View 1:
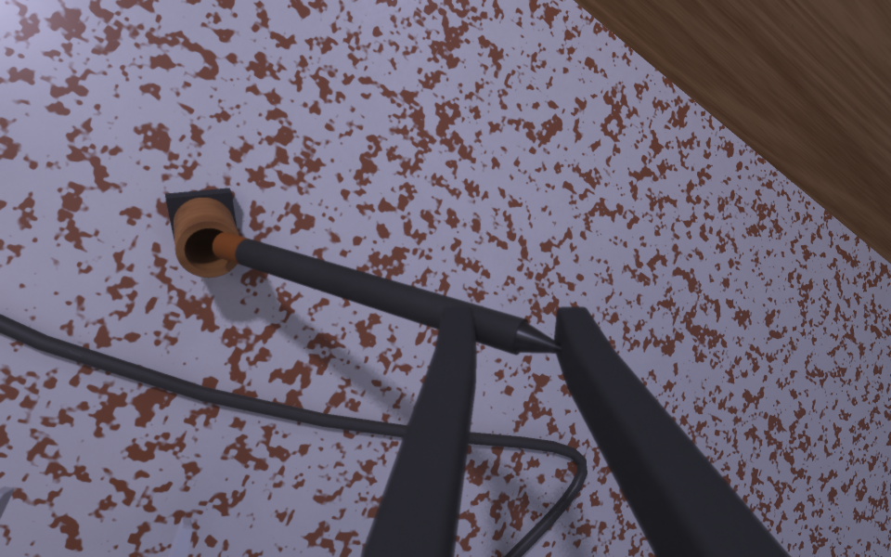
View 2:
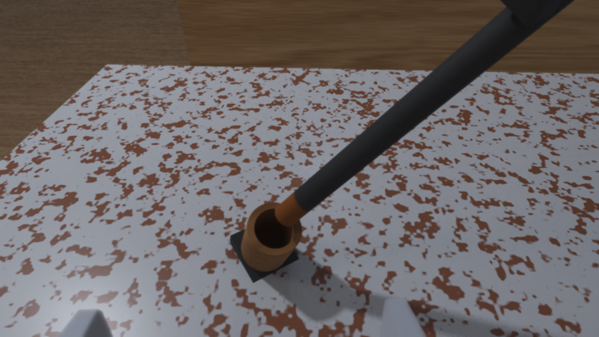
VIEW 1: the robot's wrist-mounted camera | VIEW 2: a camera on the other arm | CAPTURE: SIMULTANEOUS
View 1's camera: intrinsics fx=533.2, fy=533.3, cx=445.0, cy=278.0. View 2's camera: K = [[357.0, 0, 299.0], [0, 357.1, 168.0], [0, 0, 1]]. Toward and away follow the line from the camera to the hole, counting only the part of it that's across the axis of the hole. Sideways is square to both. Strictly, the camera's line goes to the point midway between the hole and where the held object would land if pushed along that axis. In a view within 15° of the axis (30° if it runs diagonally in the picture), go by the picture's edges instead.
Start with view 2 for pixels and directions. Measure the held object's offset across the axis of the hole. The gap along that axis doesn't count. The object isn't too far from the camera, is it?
Yes, it is.
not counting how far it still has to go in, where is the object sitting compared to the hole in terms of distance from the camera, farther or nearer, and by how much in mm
farther, 5.6 mm
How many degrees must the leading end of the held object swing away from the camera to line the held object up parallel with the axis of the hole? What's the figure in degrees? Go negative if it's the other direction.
28
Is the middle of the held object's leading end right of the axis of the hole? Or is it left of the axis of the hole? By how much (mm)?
1.1 mm right
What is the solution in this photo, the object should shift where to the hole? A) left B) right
A
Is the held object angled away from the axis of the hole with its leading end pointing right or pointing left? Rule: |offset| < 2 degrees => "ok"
Left
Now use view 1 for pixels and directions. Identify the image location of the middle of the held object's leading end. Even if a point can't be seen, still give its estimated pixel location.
(222, 244)
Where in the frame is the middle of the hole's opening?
(209, 249)
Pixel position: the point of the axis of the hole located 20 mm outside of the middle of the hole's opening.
(213, 268)
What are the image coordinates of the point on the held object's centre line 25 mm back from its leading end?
(264, 257)
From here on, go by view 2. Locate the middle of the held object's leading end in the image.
(283, 217)
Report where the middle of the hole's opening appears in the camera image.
(274, 228)
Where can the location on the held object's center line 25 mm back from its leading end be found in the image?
(319, 187)
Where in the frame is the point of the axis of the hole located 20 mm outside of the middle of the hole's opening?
(282, 213)
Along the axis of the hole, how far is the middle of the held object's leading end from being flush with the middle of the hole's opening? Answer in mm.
2.6 mm
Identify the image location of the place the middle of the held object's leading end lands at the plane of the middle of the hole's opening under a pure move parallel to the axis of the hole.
(282, 219)
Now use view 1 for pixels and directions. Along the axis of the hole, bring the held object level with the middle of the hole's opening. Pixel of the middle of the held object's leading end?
(222, 242)
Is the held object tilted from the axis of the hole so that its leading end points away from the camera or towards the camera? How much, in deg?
1 degree towards
